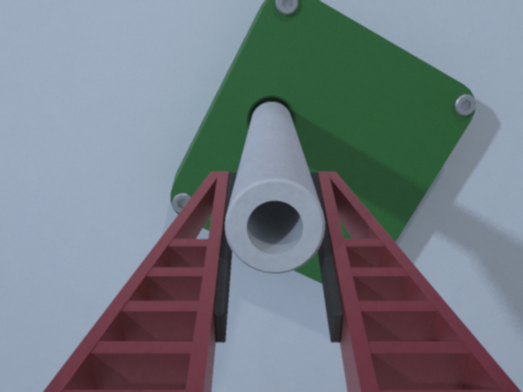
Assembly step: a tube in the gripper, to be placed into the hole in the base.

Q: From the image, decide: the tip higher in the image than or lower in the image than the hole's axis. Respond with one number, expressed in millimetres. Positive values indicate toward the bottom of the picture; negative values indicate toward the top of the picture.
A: 0.5

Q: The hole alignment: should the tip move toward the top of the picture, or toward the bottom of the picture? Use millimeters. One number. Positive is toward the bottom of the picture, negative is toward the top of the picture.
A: -0.5

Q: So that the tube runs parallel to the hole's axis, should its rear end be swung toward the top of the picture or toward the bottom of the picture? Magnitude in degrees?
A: 2.9 degrees down

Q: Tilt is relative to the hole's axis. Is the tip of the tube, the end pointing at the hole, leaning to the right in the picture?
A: Yes

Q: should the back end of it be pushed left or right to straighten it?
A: right
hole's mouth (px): [271, 120]
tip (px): [271, 122]
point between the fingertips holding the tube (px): [273, 184]
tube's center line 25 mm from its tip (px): [271, 132]
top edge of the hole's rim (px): [271, 97]
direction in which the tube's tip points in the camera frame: [0.01, -0.24, 0.97]

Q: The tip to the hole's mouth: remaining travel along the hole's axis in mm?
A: Hard to tell from nearly end-on: probably 0 to 9 mm. A look from the side would settle it.
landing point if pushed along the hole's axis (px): [271, 121]
